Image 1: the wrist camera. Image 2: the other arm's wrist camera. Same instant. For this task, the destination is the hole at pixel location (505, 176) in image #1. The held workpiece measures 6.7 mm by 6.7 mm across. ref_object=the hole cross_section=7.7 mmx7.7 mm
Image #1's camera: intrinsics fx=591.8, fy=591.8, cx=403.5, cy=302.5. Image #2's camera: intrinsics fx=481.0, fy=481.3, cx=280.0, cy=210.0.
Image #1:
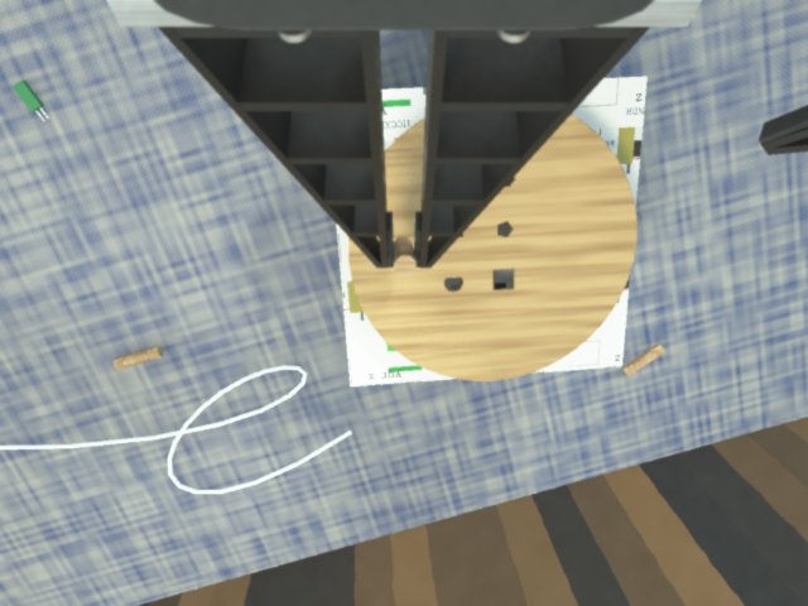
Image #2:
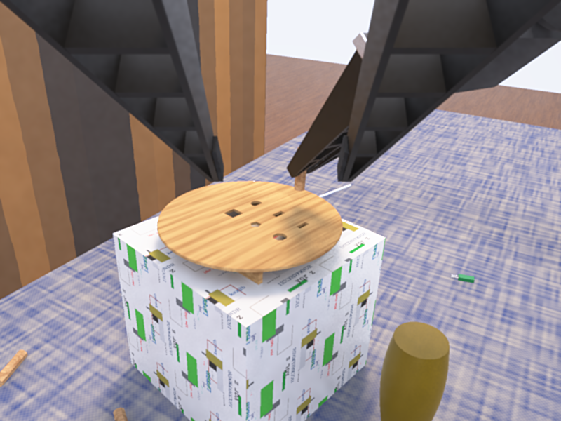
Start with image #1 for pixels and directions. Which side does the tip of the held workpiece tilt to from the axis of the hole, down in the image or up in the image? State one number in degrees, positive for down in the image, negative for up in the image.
1

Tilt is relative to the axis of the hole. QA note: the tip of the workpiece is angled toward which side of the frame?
Right

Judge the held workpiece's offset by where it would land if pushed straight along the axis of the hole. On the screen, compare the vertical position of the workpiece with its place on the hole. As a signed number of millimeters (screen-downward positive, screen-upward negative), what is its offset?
+22 mm
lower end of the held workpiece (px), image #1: (402,245)
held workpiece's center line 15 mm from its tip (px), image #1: (404,256)
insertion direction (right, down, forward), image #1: [-0.07, -0.34, 0.94]
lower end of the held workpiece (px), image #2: (299,188)
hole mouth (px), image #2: (279,236)
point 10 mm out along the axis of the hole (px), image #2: (280,221)
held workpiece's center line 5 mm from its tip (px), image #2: (299,181)
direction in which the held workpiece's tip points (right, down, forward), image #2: [-0.07, 0.89, 0.44]
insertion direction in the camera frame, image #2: [-0.04, 0.89, 0.46]
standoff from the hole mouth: 11 mm
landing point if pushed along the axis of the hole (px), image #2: (298,203)
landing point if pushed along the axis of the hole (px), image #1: (400,238)

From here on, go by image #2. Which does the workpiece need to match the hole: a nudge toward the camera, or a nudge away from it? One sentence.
It needs a nudge toward the camera.

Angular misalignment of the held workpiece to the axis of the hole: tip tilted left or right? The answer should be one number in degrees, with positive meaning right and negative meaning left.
-2
